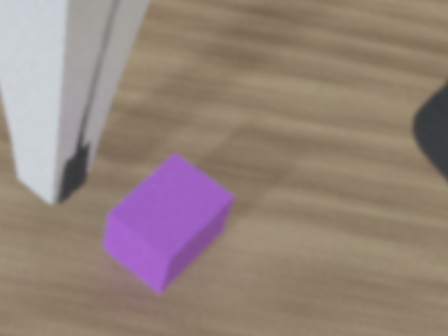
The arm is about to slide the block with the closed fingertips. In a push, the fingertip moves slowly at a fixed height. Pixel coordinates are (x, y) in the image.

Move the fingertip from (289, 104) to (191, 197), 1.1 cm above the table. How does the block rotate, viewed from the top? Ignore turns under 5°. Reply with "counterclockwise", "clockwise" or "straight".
straight
